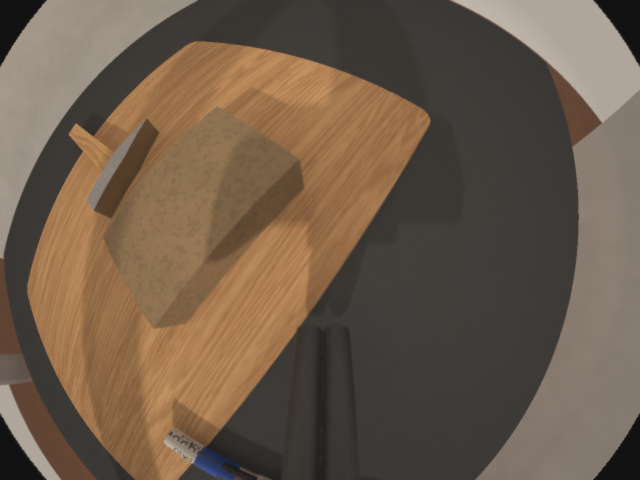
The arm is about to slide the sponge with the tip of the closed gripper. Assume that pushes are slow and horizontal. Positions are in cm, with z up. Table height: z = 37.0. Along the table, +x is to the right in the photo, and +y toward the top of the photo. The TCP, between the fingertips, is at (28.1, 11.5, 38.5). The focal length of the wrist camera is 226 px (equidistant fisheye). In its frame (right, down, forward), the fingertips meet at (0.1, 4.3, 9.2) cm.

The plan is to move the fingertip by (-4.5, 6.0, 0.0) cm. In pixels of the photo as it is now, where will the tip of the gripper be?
(232, 208)

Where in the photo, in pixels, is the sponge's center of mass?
(192, 211)

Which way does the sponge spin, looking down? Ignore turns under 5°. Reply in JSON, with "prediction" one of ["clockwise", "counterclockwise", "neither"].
{"prediction": "counterclockwise"}

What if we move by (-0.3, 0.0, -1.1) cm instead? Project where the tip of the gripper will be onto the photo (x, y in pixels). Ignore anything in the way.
(316, 333)
